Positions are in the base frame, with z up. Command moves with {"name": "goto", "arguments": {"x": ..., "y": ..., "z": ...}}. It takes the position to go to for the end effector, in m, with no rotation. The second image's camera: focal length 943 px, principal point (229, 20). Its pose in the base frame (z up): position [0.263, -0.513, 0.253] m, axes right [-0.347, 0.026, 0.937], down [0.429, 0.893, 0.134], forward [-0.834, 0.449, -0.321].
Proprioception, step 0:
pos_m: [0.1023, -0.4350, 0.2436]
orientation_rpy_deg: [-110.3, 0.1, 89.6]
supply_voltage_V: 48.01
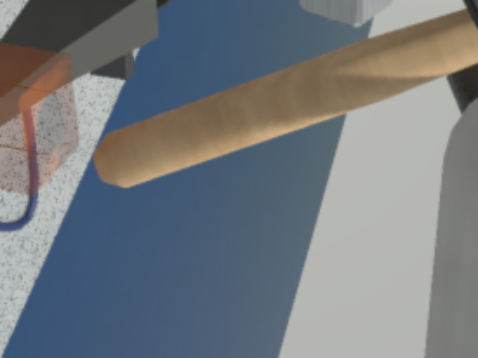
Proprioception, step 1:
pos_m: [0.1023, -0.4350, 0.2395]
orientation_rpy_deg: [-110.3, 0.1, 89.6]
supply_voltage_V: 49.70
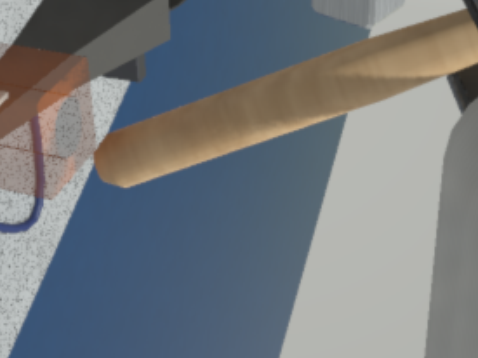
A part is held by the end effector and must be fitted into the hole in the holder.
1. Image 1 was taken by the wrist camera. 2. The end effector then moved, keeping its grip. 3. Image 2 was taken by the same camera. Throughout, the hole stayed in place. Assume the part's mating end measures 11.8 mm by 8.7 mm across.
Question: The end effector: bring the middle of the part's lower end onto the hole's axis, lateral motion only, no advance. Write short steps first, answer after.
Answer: Now at [0.1023, -0.4350, 0.2395]
Move by [0.0027, -0.0101, 0.0000]
x: 0.1023 + 0.0027 = 0.1050
y: -0.4350 - 0.0101 = -0.4451
z: 0.2395 + 0.0000 = 0.2395
So: {"name": "goto", "arguments": {"x": 0.1050, "y": -0.4451, "z": 0.2395}}
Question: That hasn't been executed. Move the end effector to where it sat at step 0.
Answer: {"name": "goto", "arguments": {"x": 0.1023, "y": -0.4350, "z": 0.2436}}
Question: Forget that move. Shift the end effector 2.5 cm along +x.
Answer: {"name": "goto", "arguments": {"x": 0.1273, "y": -0.4350, "z": 0.2395}}
